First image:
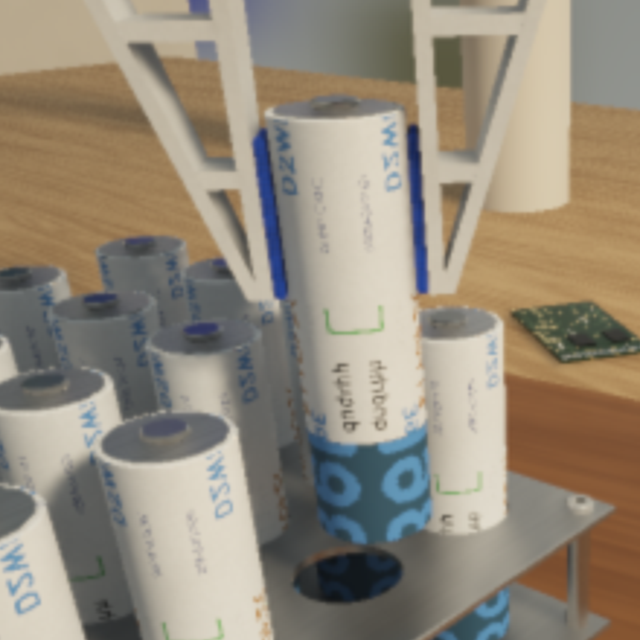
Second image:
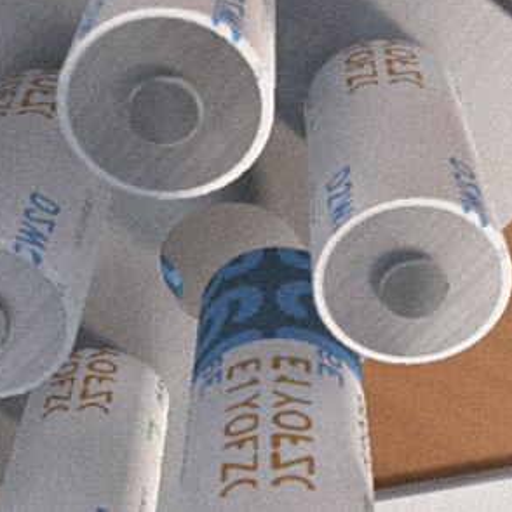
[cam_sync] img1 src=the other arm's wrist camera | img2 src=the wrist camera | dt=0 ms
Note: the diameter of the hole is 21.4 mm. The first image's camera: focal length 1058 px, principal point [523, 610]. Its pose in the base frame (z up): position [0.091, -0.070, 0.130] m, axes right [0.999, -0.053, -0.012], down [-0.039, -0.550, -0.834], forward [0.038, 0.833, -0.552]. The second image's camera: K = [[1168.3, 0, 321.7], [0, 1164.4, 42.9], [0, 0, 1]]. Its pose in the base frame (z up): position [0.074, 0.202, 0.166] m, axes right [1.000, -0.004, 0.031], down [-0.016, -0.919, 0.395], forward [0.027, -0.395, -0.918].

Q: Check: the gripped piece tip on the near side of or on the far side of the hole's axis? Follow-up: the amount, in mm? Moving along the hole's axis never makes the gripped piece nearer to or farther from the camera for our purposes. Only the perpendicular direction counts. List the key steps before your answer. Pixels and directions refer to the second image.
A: The second image: tip at [277, 310], hole at [233, 266]
The first image: tip at [376, 517], hole at [347, 573]
Let g be the gap along the axis, d the offset away from the second image's camera, and s the offset to the right in the second image
s ≈ 6.5 mm
In the second image it looks 5.5 mm out along the axis: 0.56 g + 0.83 d - 0.03 s = 5.5
In the first image it looks 9.9 mm out along the axis: 0.86 g - 0.5 d - 0.1 s = 9.9
Solving: g = 11.7 mm, d = -1.0 mm
Answer: near side, 1.0 mm
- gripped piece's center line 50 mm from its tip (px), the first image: [348, 243]
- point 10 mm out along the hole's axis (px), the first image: [342, 527]
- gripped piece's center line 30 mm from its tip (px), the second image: [276, 473]
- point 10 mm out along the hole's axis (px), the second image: [230, 308]
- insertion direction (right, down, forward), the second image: [-0.03, -0.39, 0.92]
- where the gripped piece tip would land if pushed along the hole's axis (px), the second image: [278, 261]
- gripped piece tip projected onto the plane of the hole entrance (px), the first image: [381, 570]
